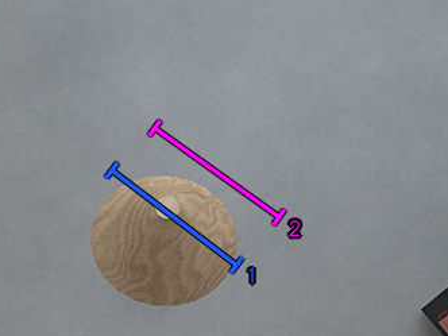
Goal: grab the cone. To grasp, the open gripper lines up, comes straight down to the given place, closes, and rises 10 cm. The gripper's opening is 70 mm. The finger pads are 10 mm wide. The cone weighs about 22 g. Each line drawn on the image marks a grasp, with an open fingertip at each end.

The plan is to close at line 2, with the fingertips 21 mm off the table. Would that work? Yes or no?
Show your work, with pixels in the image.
Open fingertips: (154, 128) and (279, 217)
Way in: clear.
Between the pads: nothing. They close 14 mm short of it.
Answer: No
